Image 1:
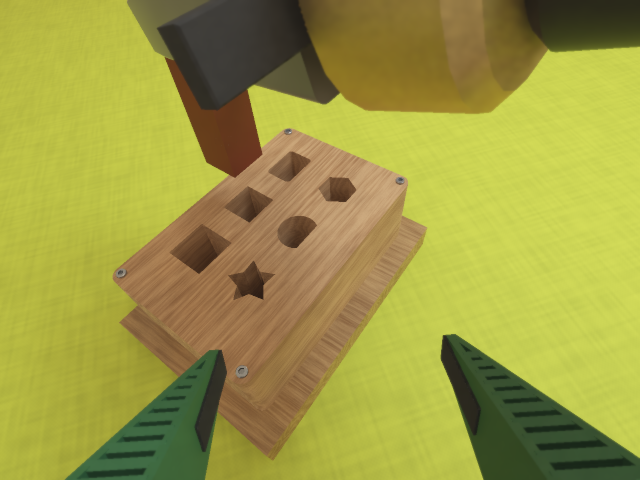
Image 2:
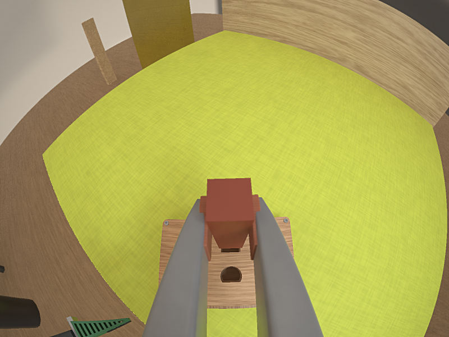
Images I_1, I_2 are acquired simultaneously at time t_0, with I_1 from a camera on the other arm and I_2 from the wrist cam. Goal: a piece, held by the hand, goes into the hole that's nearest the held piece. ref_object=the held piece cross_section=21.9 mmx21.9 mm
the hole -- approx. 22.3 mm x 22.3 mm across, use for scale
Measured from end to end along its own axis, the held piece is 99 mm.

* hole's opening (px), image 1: (248, 203)
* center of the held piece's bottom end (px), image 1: (234, 158)
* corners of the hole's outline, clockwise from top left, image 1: (223, 207), (247, 185), (273, 199), (249, 222)
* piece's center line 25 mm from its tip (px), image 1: (222, 119)
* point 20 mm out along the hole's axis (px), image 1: (241, 180)
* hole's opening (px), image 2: (230, 242)
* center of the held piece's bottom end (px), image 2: (230, 237)
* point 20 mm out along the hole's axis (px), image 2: (230, 240)
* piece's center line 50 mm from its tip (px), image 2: (230, 224)
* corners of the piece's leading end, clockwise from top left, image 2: (219, 226), (241, 226), (242, 248), (219, 248)
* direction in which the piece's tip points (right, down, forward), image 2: [0.03, 0.53, 0.85]
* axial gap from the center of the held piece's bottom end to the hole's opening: 36.9 mm
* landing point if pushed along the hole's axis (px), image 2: (230, 243)
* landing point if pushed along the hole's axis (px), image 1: (248, 203)
